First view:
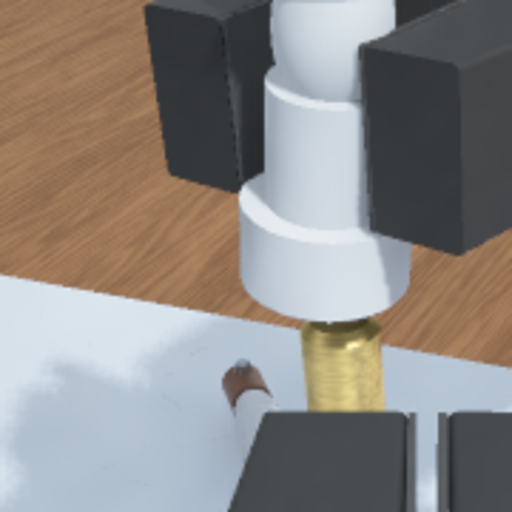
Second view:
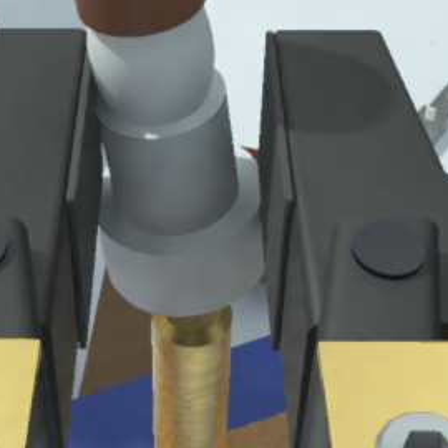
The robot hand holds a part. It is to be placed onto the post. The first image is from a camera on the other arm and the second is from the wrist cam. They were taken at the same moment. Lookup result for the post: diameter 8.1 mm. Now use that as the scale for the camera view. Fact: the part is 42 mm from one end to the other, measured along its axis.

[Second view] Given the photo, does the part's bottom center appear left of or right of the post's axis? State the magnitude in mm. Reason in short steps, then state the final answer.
Bottom at [188, 252], post at [192, 307]
Gap along the axis ≈ 5.7 mm
Pushed straight on, it lands at [188, 291]
Its miss has a component of 4.3 px left
Scale that way ≈ 9.92 px/mm
Offset = 4.3 / 9.92 = 0.4 mm
Final answer: 0.4 mm left
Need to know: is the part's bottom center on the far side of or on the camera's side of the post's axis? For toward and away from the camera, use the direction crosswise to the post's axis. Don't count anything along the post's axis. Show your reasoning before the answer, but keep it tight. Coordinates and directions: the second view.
The second view: bottom at [188, 252], post at [192, 307]
The first view: bottom at [325, 277], post at [339, 319]
Let g be the gap along the axis, d the offset away from the second view's camera, and s the offset to the right in the second view
s ≈ -0.4 mm
In the second view it looks 5.2 mm out along the axis: 0.64 g + 0.77 d = 5.2
In the first view it looks 4.1 mm out along the axis: 0.88 g - 0.35 d + 0.32 s = 4.1
Solving: g = 5.6 mm, d = 2.1 mm
Final answer: far side
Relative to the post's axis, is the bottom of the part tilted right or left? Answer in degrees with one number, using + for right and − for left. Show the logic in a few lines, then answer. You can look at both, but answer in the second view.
Bottom at [188, 252]
20 mm back along its center line: [159, 94]
If it were straight, that would be at [190, 93]
The difference has a component of 31.0 px left
At about 11.49 px/mm, that's 31.0 / 11.49 = 2.7 mm
Its upper end leans asin(2.7 / 20) = 8° that way, so its bottom points right
Final answer: 8
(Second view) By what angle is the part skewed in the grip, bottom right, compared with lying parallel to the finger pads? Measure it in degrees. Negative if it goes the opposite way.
8
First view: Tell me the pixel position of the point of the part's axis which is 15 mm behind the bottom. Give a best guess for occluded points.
[329, 134]
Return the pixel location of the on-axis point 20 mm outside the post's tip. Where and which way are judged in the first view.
[324, 127]
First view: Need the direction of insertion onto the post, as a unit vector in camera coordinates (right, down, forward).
[0.04, 0.83, 0.55]
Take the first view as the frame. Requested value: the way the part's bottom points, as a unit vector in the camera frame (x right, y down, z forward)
[-0.07, 0.78, 0.62]
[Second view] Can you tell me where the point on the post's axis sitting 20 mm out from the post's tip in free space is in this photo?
[194, 158]
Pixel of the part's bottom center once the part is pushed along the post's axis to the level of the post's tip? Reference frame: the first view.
[329, 328]
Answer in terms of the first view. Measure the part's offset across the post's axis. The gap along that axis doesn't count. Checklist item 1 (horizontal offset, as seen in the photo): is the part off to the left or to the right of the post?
Left
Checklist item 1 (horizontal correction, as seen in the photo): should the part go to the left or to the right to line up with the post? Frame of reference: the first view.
Right
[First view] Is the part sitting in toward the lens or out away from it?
in
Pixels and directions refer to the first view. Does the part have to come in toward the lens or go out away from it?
out
